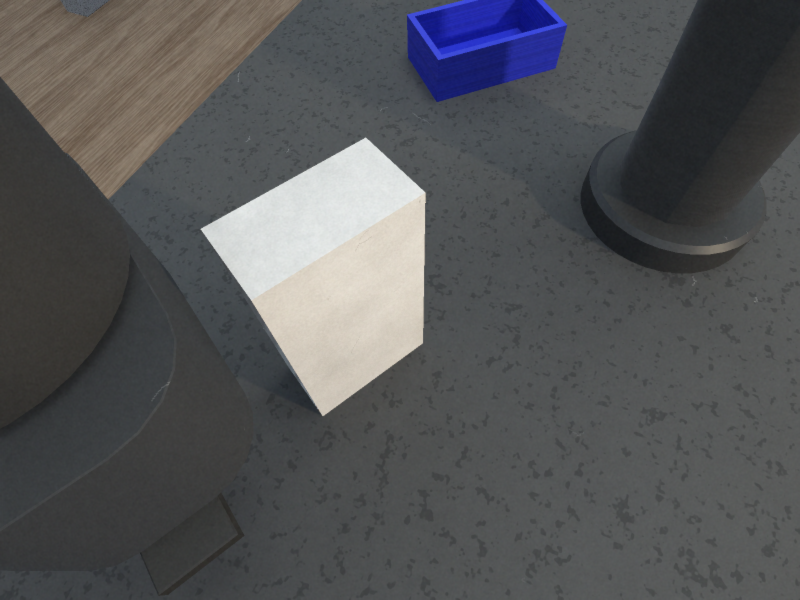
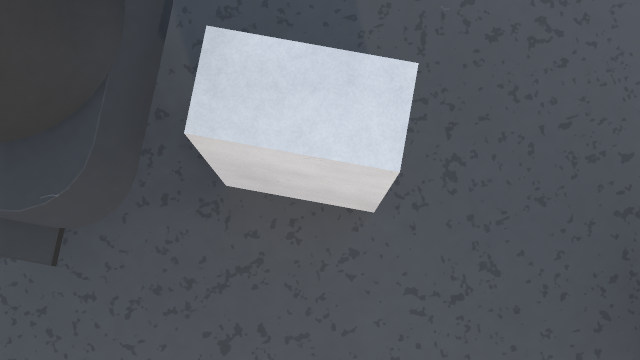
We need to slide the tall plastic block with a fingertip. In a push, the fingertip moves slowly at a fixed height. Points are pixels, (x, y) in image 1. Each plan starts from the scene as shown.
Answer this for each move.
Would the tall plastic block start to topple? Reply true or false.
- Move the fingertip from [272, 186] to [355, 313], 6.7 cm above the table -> true
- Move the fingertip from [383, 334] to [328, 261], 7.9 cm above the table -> true
